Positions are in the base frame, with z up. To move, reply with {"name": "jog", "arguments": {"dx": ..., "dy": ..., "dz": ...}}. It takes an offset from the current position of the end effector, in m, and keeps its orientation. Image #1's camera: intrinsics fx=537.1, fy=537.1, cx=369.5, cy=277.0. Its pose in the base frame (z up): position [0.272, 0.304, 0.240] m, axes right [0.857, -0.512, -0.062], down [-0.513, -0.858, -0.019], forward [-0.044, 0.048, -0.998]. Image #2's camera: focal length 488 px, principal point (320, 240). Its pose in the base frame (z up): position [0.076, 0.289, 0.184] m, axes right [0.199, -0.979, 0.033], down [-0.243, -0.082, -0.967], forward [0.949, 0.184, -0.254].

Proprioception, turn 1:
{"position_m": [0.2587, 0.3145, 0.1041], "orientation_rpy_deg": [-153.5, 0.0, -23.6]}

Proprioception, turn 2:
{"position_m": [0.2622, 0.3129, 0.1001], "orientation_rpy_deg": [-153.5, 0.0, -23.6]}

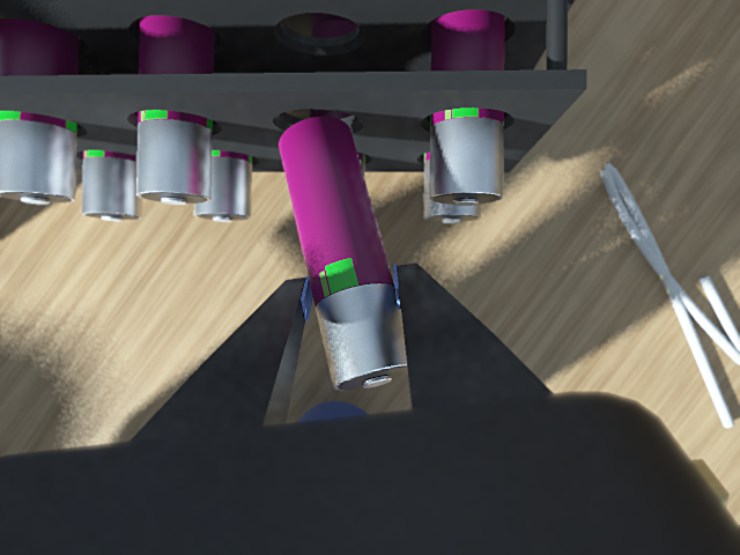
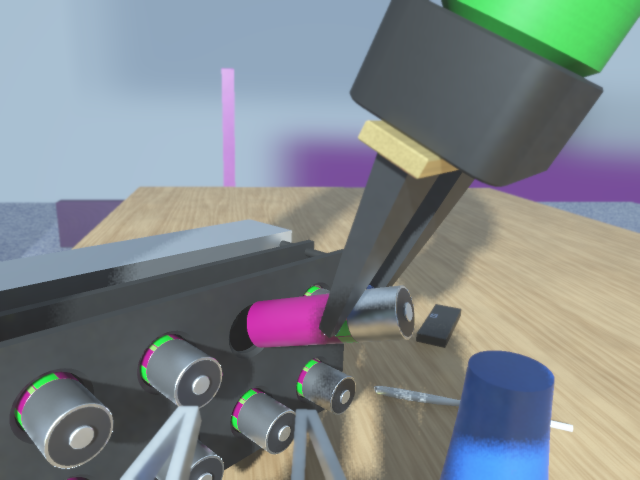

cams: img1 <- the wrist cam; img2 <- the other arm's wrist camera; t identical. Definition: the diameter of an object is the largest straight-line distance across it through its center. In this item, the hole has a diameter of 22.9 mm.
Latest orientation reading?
[-153.5, 0.0, -23.6]

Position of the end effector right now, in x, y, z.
[0.2622, 0.3129, 0.1001]

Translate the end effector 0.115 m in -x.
{"name": "jog", "arguments": {"dx": -0.1150, "dy": 0.0000, "dz": 0.0000}}
